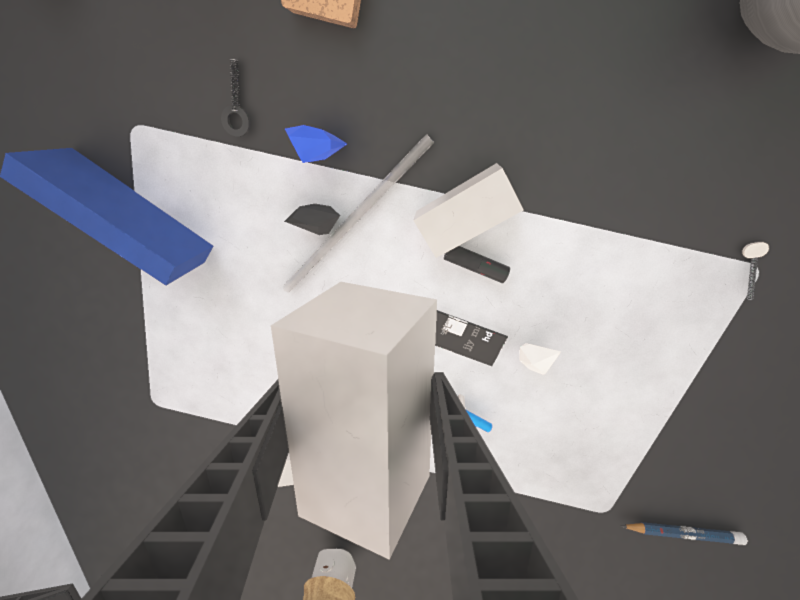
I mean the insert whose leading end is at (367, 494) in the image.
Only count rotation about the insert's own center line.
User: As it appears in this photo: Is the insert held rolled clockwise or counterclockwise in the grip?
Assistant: clockwise
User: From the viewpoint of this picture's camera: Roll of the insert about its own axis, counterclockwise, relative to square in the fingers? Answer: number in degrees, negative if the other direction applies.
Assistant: -25
